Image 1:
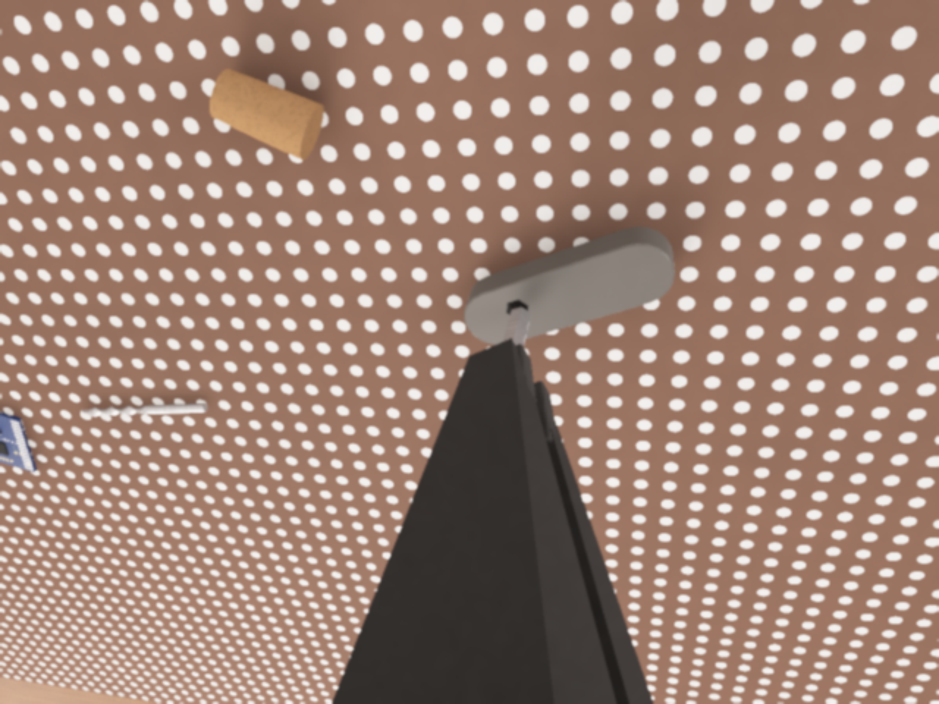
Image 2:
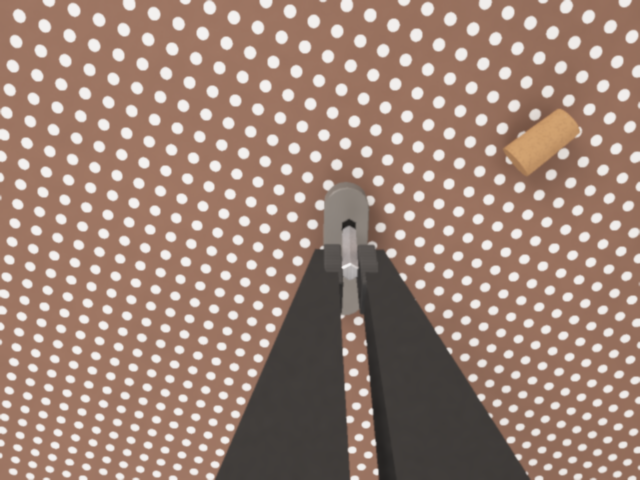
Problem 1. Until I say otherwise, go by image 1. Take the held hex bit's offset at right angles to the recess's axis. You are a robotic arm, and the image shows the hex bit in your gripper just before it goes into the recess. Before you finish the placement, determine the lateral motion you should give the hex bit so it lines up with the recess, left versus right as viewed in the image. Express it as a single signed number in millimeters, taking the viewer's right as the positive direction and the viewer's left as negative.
-1.2 mm

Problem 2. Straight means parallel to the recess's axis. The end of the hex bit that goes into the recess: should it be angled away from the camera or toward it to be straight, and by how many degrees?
Away from the camera, 4°

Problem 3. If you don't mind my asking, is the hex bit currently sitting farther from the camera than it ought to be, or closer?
closer

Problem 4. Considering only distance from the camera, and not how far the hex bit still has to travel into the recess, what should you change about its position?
Move it farther from the camera
